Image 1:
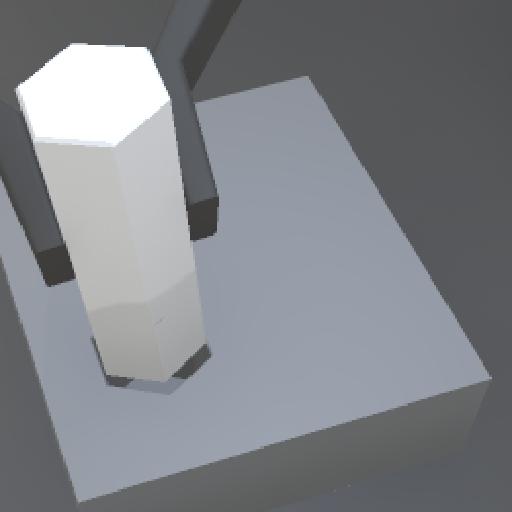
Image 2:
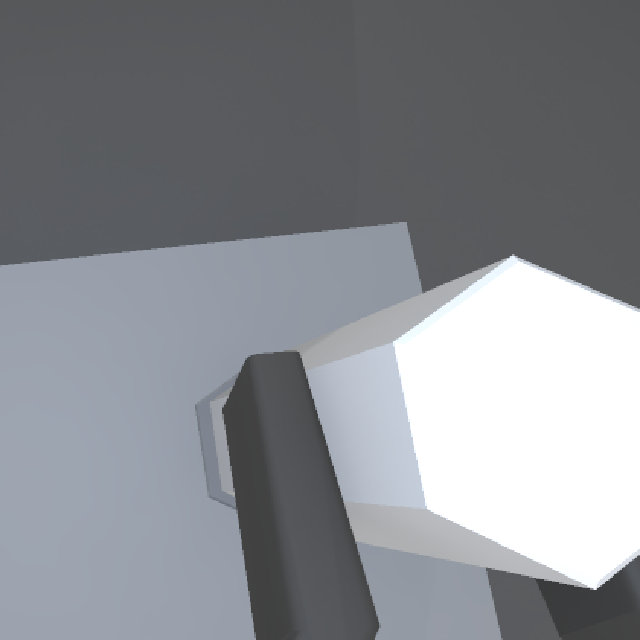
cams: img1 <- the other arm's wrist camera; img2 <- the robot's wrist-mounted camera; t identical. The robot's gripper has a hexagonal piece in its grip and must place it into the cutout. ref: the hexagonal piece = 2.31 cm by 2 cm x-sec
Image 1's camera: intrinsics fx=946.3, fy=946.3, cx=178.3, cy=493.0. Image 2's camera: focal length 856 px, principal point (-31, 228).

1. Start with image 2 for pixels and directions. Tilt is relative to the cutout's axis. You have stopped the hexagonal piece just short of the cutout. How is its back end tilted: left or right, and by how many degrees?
Right, 5°
